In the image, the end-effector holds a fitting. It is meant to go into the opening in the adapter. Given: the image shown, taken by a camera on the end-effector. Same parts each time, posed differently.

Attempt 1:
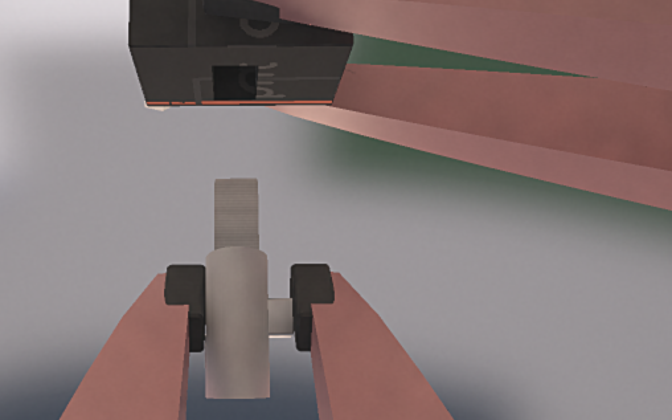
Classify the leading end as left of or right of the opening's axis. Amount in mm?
0.0 mm
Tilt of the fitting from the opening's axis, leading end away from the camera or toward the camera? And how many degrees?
0°
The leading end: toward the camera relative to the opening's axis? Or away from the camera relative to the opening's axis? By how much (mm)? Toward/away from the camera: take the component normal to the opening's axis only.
0.0 mm
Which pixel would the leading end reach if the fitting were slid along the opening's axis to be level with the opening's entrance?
[235, 84]

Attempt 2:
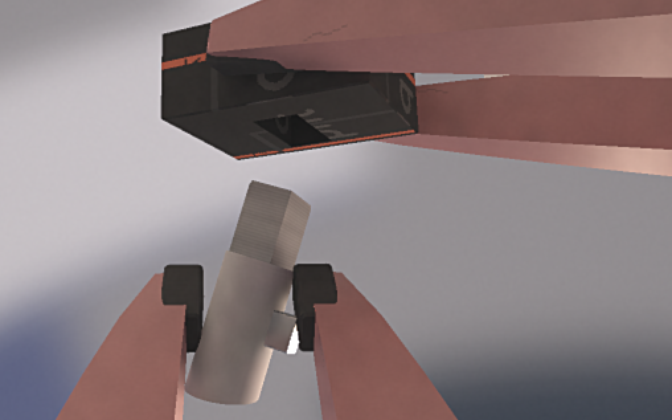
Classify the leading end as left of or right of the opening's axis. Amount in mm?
Left, 2.4 mm
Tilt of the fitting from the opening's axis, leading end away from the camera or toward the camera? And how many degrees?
Toward, 7°
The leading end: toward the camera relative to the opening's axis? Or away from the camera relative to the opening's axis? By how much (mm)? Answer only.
Toward, 0.9 mm
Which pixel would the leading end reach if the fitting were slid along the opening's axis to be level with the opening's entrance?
[281, 130]

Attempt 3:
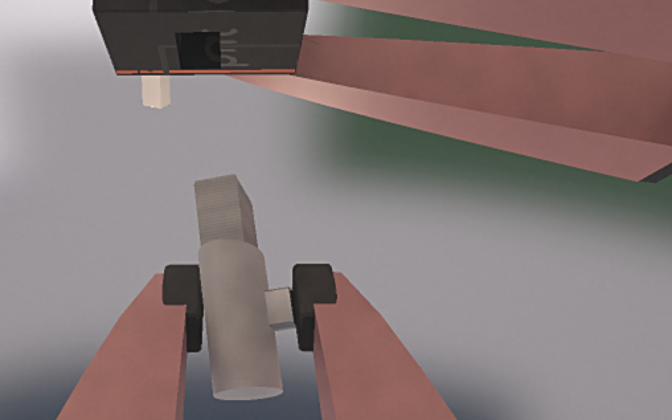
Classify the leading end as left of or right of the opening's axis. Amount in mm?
Right, 4.8 mm
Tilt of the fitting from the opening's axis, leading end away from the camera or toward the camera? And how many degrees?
Away, 6°
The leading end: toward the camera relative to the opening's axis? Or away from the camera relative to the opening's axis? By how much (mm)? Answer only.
Toward, 2.1 mm
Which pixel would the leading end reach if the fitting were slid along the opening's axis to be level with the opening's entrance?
[223, 47]

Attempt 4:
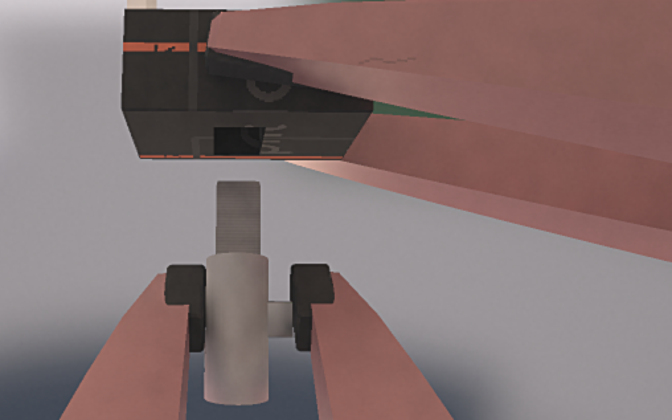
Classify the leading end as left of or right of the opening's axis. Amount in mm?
0.0 mm
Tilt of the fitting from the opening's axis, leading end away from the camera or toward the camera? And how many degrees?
Toward, 2°
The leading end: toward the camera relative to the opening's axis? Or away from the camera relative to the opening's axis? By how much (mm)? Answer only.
Away, 9.5 mm
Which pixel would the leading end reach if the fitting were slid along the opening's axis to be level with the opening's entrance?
[237, 156]

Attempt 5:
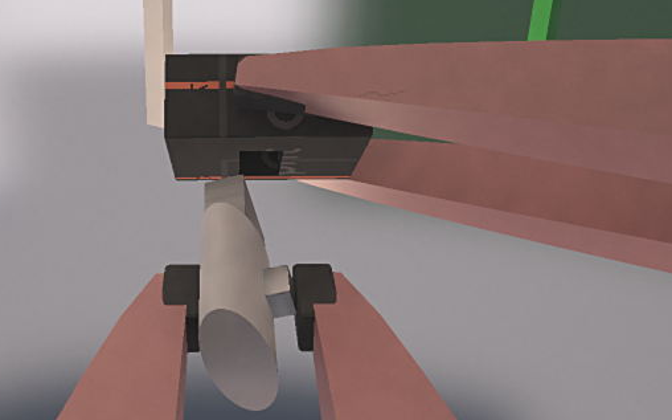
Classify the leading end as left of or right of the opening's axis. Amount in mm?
Left, 5.1 mm
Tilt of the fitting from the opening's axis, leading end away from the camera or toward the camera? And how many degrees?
Away, 35°
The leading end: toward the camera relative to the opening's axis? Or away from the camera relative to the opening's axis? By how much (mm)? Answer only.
Toward, 3.6 mm
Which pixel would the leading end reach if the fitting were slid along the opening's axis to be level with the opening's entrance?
[234, 159]

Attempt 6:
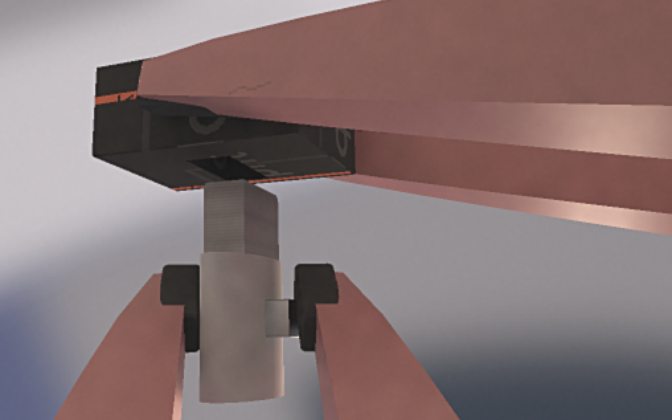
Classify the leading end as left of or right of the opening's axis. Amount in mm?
Right, 2.4 mm
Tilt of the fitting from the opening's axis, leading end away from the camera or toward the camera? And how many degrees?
Toward, 2°
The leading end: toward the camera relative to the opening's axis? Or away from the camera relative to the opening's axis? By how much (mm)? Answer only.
Away, 0.8 mm
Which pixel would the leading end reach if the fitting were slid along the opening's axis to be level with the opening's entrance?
[242, 171]

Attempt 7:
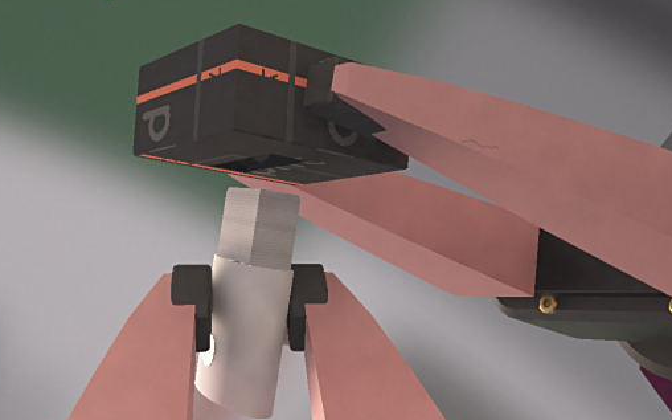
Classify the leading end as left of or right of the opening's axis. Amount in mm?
Right, 1.3 mm
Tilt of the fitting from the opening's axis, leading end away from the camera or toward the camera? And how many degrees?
Toward, 7°
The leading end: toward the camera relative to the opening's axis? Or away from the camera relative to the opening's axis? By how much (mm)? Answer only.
Away, 2.1 mm
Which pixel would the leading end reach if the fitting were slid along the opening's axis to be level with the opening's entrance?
[263, 166]

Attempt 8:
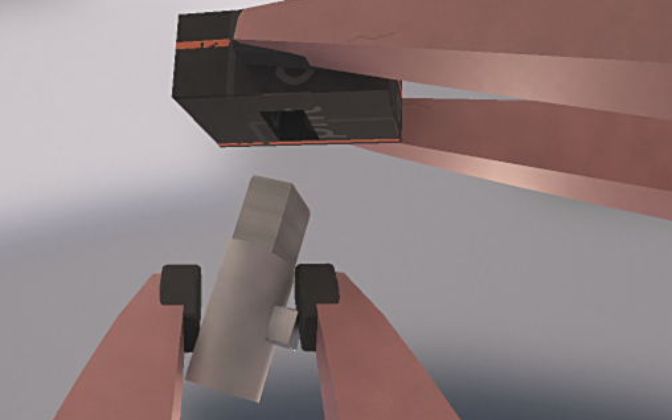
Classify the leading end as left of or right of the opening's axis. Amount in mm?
Left, 0.9 mm
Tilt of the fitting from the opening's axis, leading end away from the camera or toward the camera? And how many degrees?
Away, 1°
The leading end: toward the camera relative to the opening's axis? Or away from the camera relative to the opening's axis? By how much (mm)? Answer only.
Toward, 3.7 mm
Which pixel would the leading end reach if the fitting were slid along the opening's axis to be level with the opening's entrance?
[286, 120]
